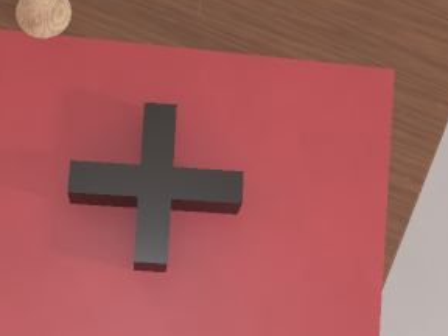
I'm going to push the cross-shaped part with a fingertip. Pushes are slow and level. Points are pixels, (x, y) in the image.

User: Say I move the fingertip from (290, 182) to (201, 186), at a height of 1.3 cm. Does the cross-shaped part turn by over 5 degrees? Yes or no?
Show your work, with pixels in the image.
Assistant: In the image, it goes mostly left.
The center of mass is at (155, 187).
The push's line passes through the center of mass.
Pushing left, through the center of mass, slides it with almost no turn.
Answer: No
